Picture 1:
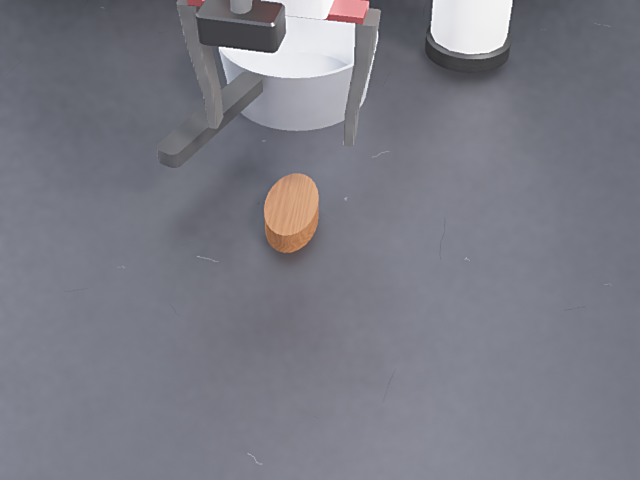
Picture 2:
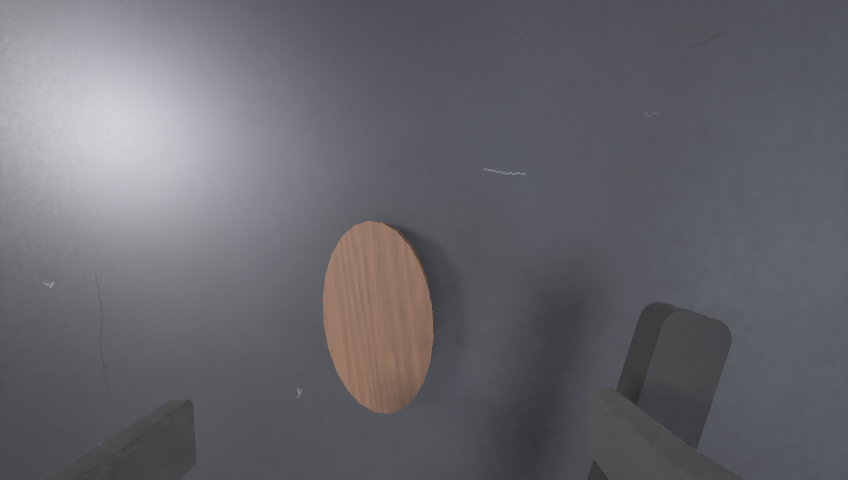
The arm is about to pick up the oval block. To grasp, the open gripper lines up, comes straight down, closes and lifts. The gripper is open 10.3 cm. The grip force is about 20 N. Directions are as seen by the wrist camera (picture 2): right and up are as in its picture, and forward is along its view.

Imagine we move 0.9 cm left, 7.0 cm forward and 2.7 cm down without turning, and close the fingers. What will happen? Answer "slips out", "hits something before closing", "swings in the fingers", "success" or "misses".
slips out
